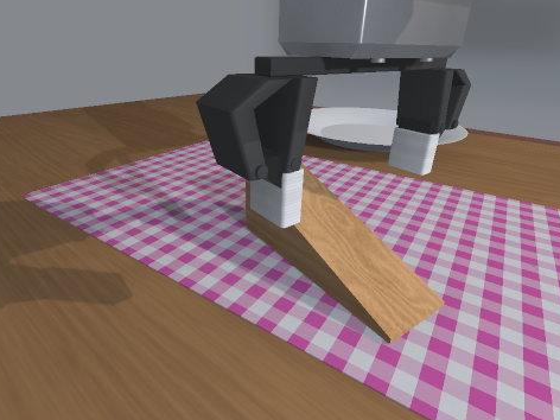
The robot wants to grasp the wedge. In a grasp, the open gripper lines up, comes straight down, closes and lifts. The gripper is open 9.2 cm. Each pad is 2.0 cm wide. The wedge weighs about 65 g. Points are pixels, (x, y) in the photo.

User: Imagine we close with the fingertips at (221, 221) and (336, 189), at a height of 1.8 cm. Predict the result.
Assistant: It's held firmly, and lifts cleanly.
